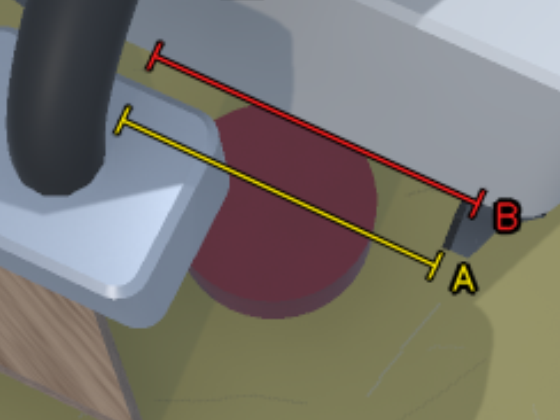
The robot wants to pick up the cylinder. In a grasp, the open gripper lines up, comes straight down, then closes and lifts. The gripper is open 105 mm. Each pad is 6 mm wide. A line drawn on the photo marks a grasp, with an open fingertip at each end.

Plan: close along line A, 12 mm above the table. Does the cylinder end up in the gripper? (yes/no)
yes
